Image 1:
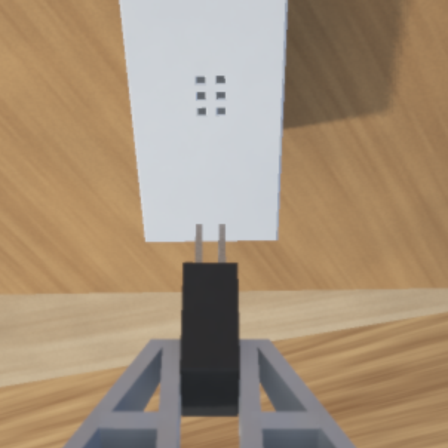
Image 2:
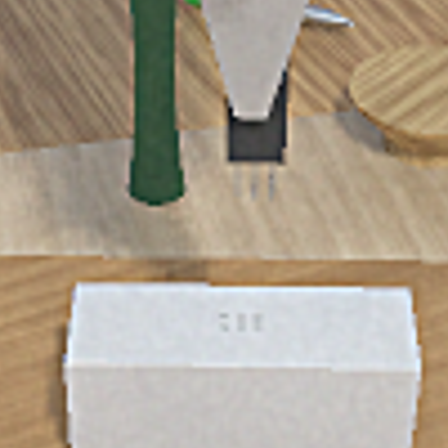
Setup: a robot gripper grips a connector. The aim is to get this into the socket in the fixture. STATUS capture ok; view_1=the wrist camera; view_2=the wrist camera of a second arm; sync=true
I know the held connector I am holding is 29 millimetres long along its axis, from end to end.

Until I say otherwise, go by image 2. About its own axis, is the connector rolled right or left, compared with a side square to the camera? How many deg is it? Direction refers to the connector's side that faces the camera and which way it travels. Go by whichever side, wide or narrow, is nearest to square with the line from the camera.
Hard to tell from this view: probably between 30 degrees left and 14 degrees right. I'd look again from closer, or from another side.

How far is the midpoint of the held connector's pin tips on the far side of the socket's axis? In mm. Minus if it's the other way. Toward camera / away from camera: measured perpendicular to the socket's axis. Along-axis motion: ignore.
0

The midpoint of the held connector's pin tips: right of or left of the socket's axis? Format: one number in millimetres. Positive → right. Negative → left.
2

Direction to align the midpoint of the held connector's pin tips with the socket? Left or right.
Left

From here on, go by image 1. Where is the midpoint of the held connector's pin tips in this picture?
(210, 242)

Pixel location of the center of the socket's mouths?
(211, 96)

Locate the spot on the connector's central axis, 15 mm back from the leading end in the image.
(210, 317)

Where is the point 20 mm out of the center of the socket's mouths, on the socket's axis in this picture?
(210, 172)

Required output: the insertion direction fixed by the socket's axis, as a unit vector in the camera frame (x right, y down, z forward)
[-0.01, -0.74, 0.67]

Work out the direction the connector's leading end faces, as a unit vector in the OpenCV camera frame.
[-0.01, -0.74, 0.67]

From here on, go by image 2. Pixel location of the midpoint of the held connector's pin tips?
(254, 192)

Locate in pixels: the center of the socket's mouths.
(241, 321)

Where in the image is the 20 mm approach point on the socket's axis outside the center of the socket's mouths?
(243, 247)

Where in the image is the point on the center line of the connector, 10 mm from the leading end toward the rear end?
(255, 150)

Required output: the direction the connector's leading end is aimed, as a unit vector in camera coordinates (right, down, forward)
[0.00, 0.76, 0.65]

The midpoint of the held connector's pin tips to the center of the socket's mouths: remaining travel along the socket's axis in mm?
34 mm

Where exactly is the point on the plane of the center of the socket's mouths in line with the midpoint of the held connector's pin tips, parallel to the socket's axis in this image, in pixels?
(249, 321)

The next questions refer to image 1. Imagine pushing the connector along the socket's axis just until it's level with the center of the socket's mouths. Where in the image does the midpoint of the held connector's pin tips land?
(211, 104)

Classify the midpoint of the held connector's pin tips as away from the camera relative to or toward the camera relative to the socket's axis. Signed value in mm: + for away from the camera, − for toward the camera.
2

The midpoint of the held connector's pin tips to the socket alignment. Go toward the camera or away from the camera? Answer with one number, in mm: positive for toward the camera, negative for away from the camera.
2
